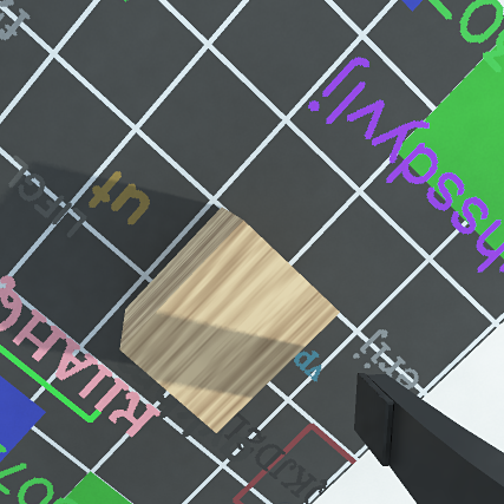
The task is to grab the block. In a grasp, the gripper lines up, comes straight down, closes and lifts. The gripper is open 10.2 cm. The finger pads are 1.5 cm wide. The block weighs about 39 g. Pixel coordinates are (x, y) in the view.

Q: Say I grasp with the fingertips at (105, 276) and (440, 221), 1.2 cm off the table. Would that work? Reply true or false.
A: false
